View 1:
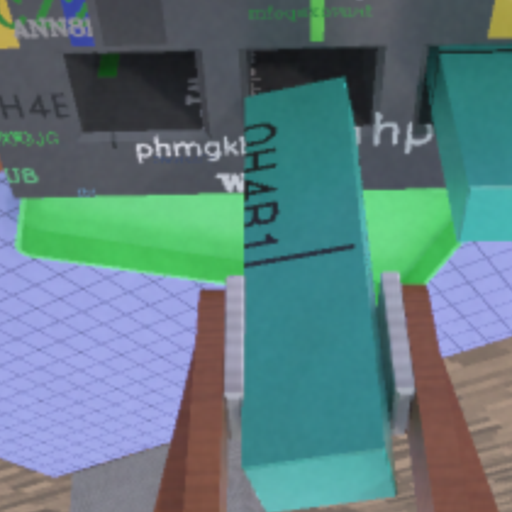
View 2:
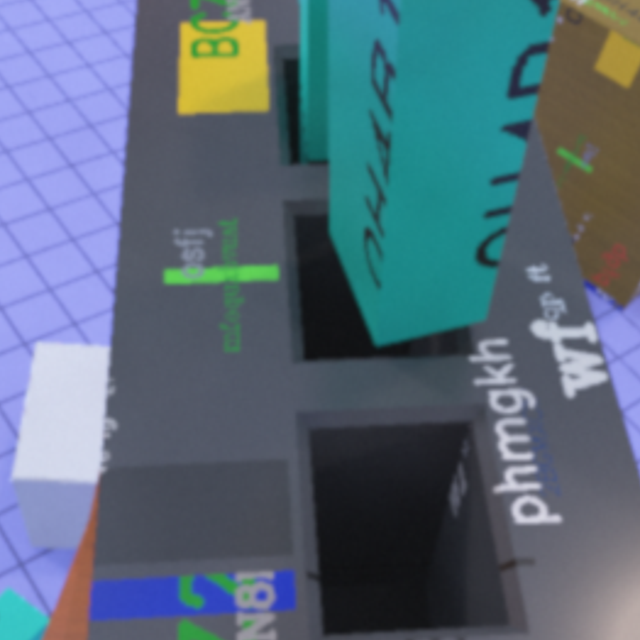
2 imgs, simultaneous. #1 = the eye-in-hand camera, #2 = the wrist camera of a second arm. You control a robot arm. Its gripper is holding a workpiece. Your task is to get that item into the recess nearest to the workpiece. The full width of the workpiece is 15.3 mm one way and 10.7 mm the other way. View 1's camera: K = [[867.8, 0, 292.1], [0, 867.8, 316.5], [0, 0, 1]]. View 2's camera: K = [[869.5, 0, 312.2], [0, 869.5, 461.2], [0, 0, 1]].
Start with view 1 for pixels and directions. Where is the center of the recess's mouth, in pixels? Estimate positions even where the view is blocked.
[311, 94]

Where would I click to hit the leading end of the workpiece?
[301, 114]

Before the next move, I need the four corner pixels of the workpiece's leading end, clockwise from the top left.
[245, 96], [344, 75], [356, 131], [262, 149]

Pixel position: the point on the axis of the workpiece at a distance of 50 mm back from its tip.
[316, 378]

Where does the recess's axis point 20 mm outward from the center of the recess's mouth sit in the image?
[317, 185]

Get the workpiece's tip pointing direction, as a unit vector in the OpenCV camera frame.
[-0.03, -0.77, 0.63]

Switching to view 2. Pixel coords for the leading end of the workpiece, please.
[404, 276]

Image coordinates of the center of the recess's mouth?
[372, 273]

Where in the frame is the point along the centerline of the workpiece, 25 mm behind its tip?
[429, 34]

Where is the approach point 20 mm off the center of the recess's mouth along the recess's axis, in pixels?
[389, 95]

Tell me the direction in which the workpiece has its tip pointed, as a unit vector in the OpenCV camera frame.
[0.02, 0.52, 0.86]

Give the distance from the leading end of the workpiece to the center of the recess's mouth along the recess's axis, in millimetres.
1 mm

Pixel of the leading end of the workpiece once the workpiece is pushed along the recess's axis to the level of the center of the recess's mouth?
[403, 284]

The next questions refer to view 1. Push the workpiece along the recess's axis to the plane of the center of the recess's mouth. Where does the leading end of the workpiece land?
[301, 109]

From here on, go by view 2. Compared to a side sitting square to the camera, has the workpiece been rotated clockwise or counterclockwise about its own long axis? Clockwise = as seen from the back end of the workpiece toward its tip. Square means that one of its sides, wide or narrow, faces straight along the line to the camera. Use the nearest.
Counterclockwise

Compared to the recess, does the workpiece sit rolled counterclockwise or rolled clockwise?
Counterclockwise

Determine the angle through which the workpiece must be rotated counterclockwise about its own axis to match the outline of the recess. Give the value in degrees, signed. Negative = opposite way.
-12

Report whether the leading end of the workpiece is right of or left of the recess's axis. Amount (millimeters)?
Right, 3 mm

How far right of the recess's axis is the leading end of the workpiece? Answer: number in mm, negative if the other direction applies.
+3

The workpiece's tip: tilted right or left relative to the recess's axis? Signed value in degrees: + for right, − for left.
+1

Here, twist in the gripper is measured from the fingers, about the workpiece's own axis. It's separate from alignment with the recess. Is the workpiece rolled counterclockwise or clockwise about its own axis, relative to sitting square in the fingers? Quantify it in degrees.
Counterclockwise, 12°

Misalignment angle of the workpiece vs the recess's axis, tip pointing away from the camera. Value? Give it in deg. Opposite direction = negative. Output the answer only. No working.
0

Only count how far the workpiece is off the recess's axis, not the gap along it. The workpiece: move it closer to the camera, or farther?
Farther

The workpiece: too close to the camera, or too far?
Too close

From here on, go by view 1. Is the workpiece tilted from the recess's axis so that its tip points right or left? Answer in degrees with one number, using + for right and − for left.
0
